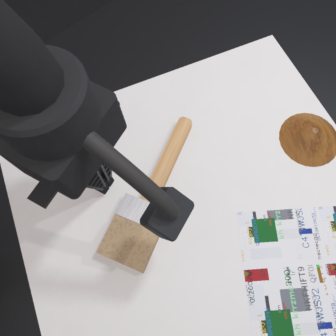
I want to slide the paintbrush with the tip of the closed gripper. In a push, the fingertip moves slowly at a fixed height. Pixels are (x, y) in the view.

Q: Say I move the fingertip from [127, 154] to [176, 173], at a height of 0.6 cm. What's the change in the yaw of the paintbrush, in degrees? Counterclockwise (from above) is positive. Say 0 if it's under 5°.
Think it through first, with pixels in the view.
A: In the view, it goes mostly right.
The center of mass is at [148, 202].
The push's line passes above the center of mass.
Pushing right, above the center of mass, turns it clockwise.
Answer: -21
